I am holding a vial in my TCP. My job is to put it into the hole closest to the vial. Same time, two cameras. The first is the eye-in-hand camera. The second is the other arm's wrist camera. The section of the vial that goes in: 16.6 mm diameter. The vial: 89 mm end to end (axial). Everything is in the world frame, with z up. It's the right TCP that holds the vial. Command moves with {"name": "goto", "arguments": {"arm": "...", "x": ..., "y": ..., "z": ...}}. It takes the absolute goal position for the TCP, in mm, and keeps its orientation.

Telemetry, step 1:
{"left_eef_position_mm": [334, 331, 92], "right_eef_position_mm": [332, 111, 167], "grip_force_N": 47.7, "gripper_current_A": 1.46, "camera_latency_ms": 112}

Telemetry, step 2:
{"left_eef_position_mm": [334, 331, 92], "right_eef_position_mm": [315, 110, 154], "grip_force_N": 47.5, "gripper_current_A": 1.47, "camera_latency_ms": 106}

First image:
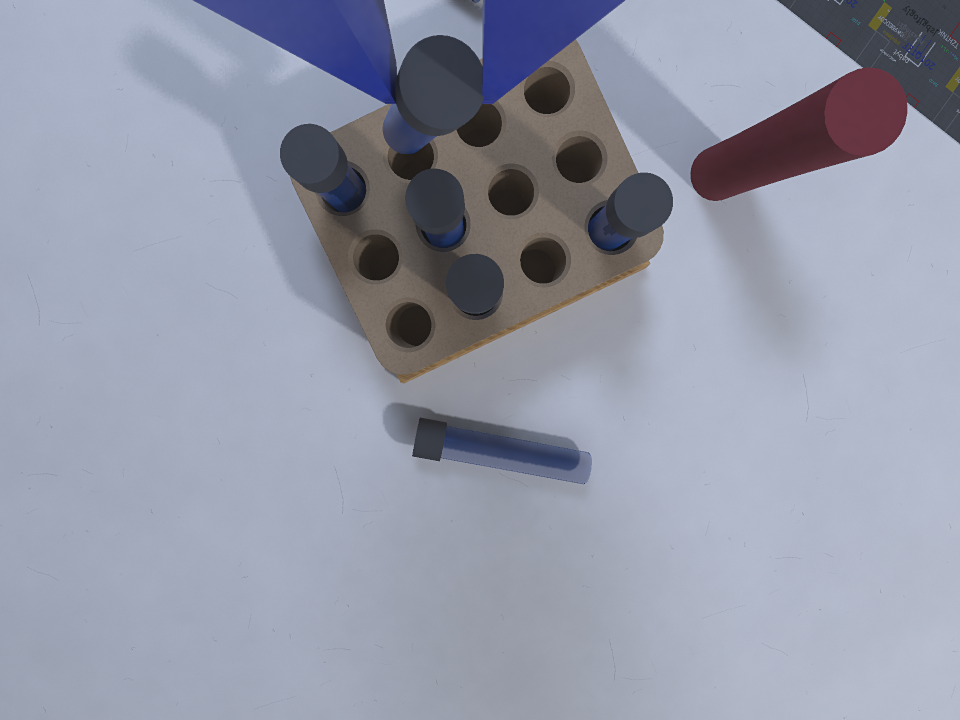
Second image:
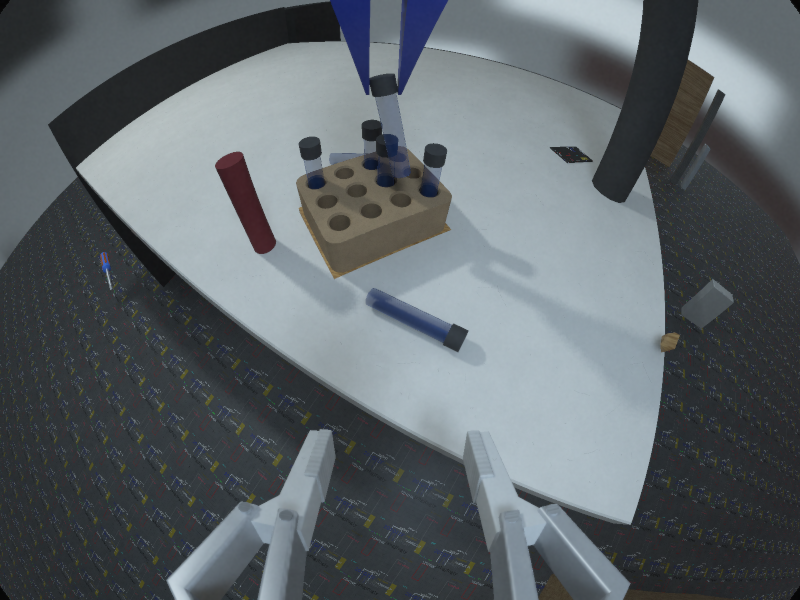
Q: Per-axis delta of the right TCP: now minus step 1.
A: [-17, -1, -13]
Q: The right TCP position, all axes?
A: [315, 110, 154]
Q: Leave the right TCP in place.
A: {"name": "goto", "arguments": {"arm": "right", "x": 315, "y": 110, "z": 154}}
